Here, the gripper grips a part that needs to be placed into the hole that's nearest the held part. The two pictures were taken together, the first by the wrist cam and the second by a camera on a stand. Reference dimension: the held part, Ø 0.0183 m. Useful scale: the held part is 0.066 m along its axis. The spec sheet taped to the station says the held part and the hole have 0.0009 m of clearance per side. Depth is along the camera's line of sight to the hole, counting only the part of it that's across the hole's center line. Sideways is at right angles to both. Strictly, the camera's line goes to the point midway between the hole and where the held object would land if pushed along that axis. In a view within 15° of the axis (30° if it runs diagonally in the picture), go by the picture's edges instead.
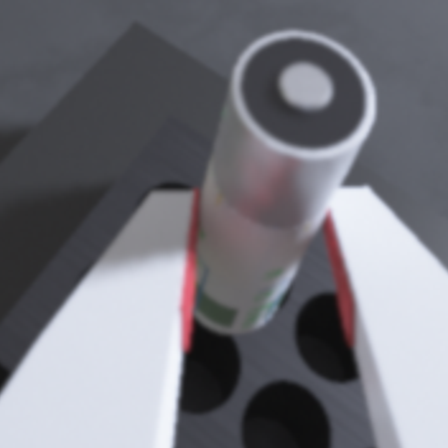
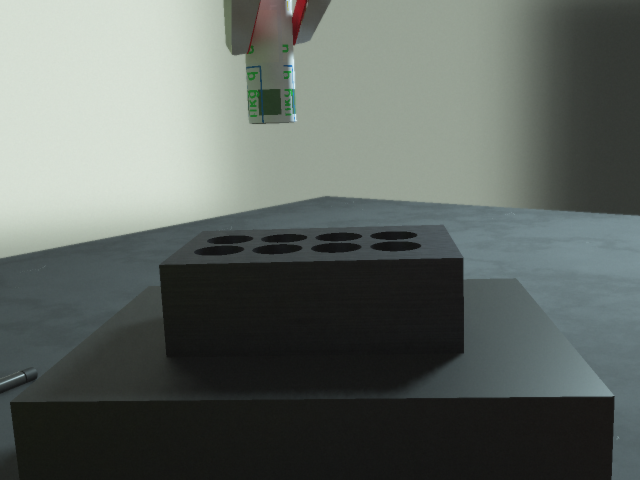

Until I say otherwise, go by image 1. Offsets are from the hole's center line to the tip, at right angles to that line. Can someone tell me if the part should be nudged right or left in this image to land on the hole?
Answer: It should be nudged left.
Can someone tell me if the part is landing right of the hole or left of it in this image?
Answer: It's landing right of it.
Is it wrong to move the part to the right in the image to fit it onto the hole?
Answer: Yes
